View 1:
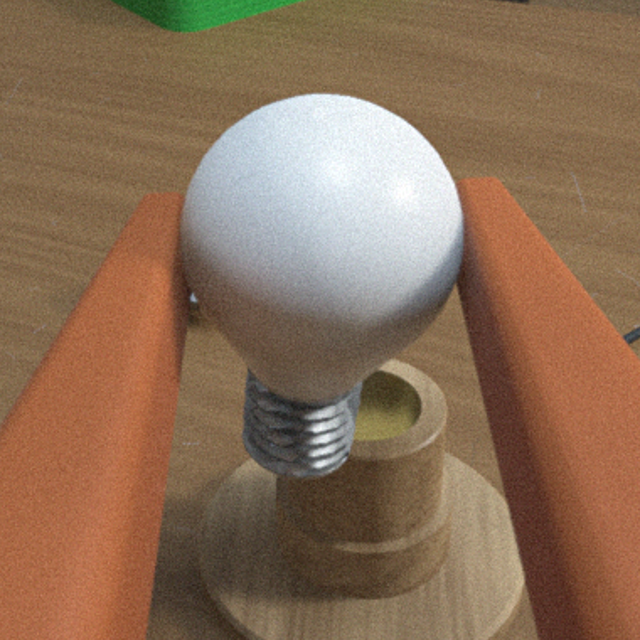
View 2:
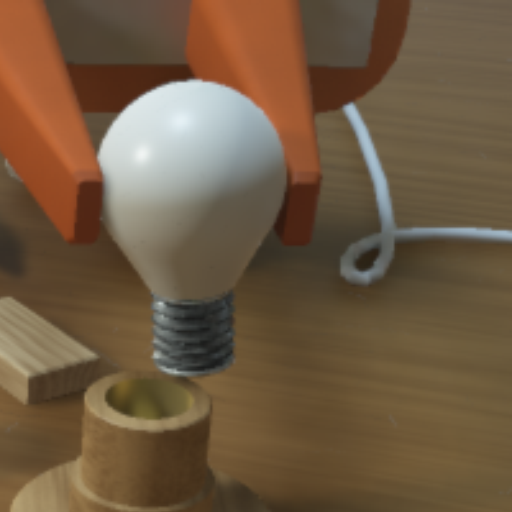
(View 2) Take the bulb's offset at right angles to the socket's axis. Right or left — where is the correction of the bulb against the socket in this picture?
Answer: Left

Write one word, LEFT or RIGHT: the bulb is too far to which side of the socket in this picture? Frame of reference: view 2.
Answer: RIGHT

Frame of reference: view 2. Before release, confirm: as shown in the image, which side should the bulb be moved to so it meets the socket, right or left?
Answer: Left

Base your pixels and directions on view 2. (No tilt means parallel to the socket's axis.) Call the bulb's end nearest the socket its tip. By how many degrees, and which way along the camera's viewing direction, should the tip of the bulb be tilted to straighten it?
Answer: 3° away from the camera

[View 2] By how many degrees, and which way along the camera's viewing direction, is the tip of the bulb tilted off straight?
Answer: 3° toward the camera

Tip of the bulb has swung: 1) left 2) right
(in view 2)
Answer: 2

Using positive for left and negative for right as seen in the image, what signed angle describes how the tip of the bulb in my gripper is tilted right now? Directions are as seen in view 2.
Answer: -6°

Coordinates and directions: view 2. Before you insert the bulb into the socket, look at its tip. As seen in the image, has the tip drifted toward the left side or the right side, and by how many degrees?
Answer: The right side, 6 degrees

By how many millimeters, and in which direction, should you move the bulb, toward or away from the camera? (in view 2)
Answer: 13 mm toward the camera

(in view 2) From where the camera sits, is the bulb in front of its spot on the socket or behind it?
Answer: behind

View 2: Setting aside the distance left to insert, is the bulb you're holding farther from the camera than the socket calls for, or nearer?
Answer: Farther
